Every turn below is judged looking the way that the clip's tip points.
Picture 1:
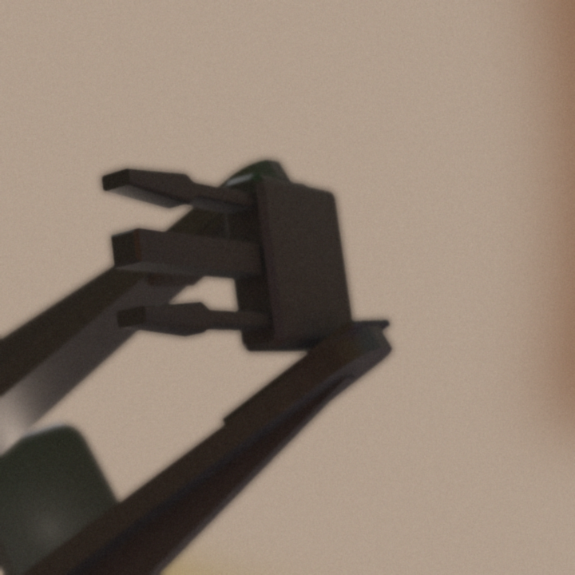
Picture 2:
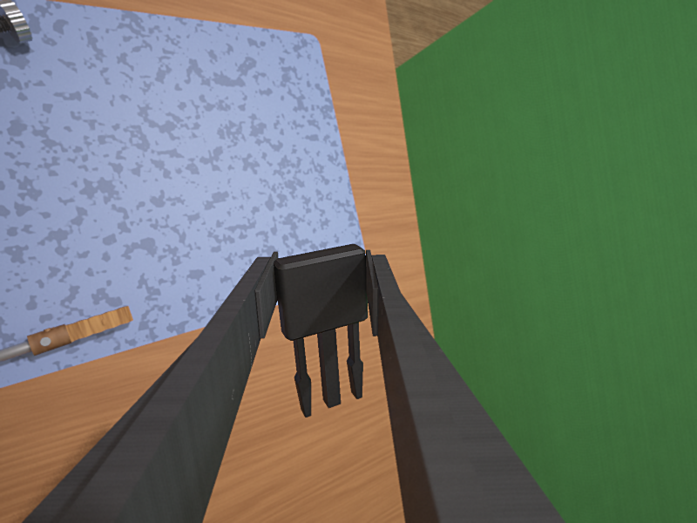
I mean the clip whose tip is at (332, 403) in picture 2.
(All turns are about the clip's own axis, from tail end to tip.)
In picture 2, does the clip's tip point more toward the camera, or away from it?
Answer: away
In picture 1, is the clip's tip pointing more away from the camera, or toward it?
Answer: toward
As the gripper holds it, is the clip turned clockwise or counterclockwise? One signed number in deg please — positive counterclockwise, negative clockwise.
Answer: +24.1
